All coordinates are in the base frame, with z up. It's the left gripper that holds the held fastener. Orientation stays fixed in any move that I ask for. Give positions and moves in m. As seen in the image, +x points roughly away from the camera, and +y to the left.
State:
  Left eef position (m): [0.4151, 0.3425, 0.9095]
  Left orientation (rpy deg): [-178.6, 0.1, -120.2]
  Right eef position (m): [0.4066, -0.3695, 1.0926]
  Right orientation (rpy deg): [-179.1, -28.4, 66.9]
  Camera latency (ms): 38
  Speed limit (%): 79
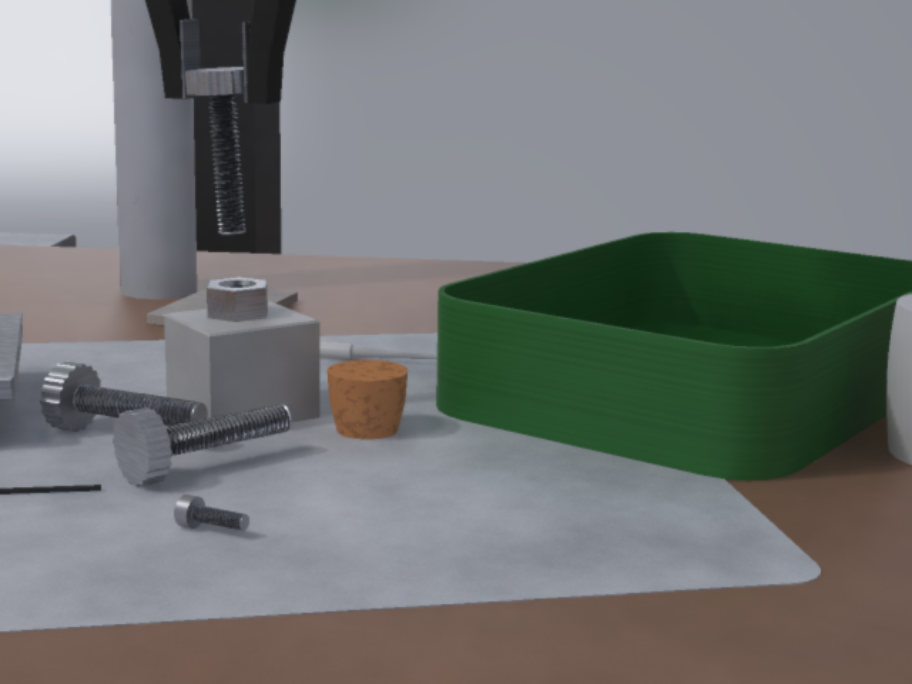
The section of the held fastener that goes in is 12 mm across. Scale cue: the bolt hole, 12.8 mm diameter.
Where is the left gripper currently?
[0.4151, 0.3425, 0.9095]
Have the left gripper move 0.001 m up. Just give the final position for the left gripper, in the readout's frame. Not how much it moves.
[0.4151, 0.3425, 0.9105]
